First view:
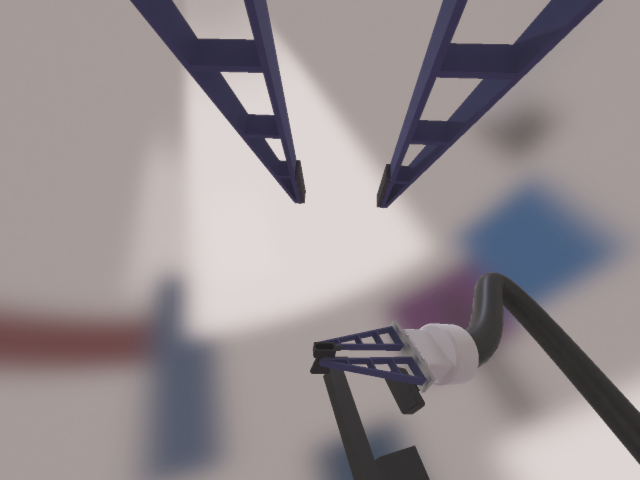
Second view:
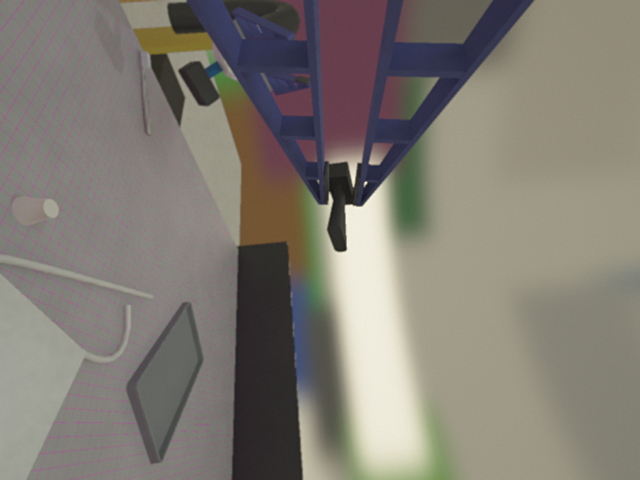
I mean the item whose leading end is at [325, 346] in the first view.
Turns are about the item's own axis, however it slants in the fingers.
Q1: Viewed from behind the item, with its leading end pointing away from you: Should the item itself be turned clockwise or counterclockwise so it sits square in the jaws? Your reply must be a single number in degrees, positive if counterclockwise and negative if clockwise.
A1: -13
